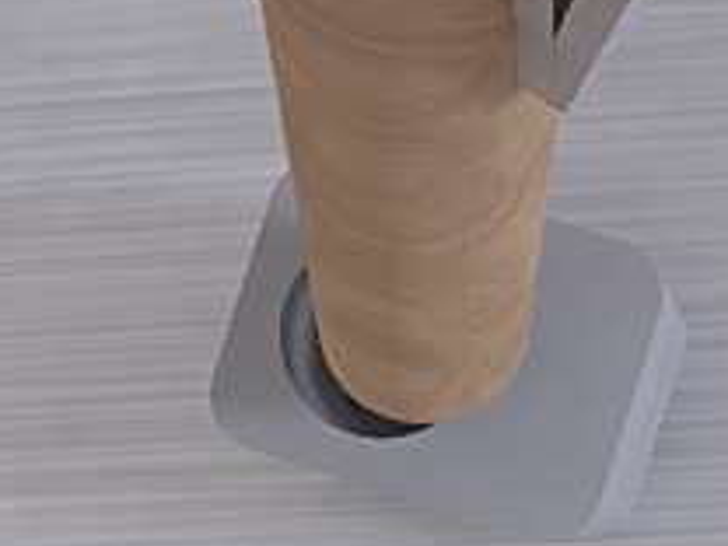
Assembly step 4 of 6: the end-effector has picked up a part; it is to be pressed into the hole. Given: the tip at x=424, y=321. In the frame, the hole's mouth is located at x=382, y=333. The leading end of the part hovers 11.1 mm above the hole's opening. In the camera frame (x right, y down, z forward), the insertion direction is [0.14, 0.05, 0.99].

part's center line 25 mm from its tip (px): x=422, y=252
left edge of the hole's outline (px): x=279, y=334
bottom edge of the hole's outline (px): x=382, y=438
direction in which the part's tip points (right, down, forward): [-0.02, 0.26, 0.96]
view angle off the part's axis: 17.6 deg
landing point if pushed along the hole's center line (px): x=438, y=330
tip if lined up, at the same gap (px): x=365, y=325

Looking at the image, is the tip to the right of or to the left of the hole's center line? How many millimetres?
right, 7.2 mm

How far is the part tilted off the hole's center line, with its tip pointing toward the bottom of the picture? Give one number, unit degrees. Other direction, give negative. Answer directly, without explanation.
12.2

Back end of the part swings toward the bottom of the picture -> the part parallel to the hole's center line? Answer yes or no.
yes

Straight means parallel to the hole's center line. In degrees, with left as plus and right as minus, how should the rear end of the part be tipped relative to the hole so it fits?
+9.0°

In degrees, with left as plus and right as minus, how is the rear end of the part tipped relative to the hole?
-9.0°
